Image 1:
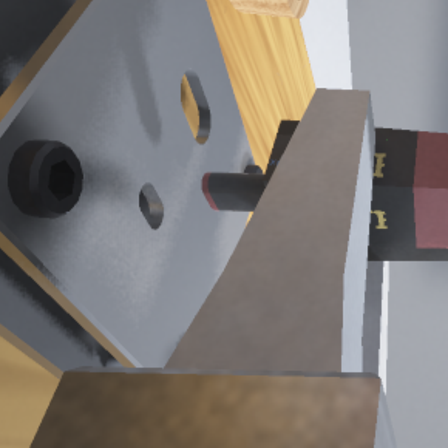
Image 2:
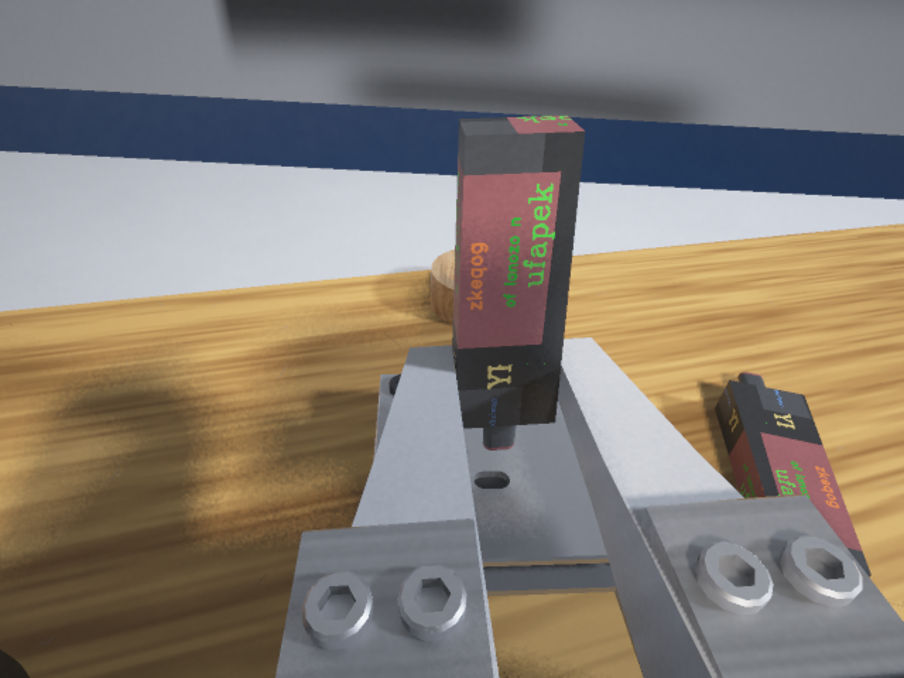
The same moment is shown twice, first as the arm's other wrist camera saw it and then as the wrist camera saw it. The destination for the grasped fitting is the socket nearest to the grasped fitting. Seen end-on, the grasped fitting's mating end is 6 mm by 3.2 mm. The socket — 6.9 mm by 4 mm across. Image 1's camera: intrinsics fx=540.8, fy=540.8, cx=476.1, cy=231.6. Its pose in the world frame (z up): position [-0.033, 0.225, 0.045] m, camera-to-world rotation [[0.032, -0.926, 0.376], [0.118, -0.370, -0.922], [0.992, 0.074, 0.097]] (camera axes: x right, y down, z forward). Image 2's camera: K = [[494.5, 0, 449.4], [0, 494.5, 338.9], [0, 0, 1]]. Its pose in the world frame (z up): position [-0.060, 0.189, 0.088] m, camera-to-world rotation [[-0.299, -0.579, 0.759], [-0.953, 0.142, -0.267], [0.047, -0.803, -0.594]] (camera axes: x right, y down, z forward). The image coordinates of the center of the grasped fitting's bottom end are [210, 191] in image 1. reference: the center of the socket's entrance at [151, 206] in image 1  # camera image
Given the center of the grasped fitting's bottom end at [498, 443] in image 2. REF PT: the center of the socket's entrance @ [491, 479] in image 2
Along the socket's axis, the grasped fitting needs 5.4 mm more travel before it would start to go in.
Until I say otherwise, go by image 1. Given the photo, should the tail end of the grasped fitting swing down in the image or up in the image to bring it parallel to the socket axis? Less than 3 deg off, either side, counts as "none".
none

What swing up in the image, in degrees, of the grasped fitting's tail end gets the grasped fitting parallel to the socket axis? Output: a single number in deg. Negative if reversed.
-2.3

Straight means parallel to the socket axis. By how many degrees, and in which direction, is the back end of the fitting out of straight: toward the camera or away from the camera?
2.7°, toward the camera

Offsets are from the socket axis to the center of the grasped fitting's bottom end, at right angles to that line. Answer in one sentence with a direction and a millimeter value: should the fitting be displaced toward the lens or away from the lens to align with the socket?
It should be displaced 3.5 mm toward the lens.

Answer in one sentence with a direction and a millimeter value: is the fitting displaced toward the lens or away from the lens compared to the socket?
It is displaced 3.5 mm away from the lens.
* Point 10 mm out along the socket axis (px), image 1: [236, 212]
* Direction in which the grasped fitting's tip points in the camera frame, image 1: [-1.00, -0.04, -0.05]
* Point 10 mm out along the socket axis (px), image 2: [497, 443]
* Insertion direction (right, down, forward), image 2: [-0.05, 0.80, 0.59]
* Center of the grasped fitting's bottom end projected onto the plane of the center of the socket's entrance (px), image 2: [495, 462]
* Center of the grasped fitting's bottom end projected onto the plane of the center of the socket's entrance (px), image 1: [166, 188]
